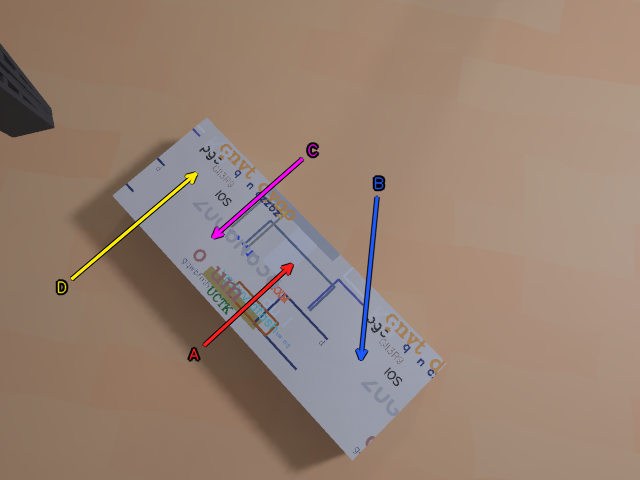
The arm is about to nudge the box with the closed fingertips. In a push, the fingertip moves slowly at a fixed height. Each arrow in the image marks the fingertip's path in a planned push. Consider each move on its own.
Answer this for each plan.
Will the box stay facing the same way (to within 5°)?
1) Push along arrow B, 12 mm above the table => No
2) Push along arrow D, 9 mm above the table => No
